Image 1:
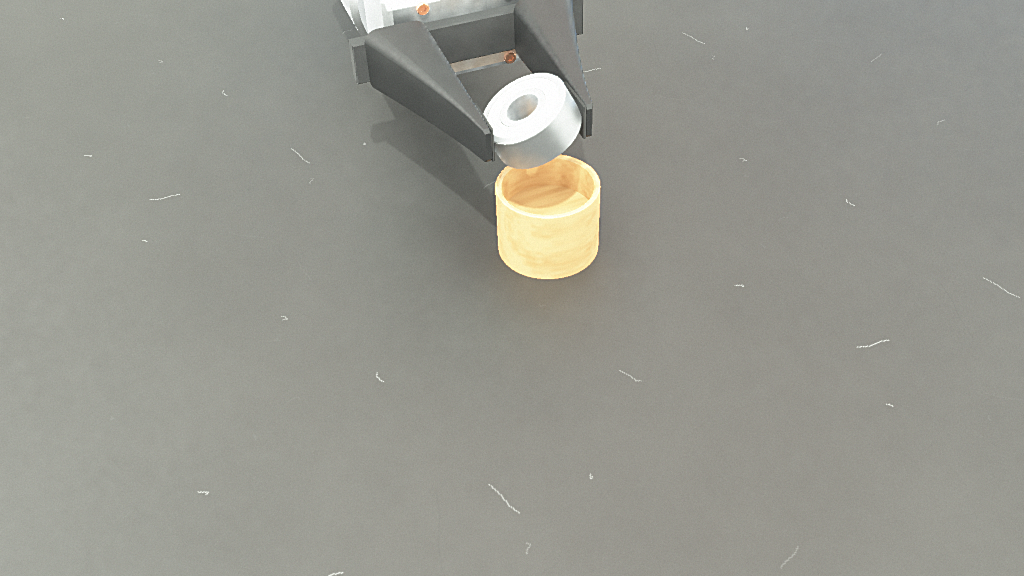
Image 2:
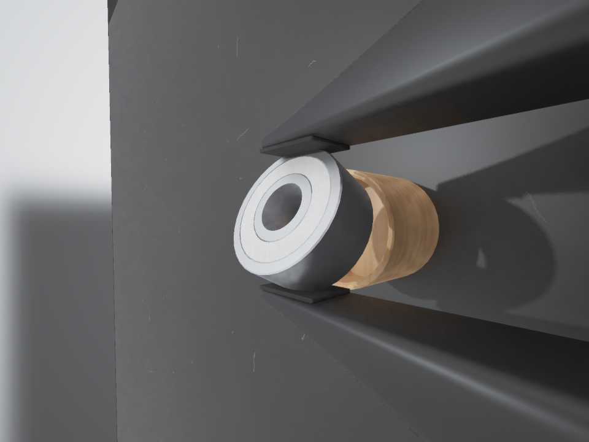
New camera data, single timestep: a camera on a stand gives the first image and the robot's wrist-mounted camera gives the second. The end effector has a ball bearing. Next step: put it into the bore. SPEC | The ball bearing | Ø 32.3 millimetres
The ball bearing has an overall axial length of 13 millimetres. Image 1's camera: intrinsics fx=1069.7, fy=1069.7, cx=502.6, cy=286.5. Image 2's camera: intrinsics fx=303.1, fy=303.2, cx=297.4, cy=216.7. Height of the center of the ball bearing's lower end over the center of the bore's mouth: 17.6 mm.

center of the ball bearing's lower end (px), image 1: (539, 133)
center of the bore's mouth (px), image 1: (547, 184)
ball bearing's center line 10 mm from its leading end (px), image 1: (526, 114)
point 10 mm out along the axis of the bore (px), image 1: (547, 161)
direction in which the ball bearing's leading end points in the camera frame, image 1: [0.46, 0.57, 0.68]
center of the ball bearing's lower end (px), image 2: (315, 230)
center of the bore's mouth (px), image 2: (339, 229)
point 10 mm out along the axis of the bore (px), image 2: (317, 230)
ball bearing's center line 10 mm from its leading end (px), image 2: (290, 212)
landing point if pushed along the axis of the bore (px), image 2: (356, 228)
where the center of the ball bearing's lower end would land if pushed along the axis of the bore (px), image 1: (539, 173)

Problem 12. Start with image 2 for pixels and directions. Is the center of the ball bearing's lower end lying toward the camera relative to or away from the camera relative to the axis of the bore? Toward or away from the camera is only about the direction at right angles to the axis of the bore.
toward

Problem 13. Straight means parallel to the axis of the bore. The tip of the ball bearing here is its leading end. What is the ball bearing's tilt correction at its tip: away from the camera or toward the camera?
The tip needs 5° toward the camera.

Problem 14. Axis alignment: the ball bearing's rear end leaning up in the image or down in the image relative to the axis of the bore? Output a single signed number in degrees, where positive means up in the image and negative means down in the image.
26

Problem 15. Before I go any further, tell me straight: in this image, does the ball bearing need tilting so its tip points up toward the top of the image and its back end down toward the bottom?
Yes
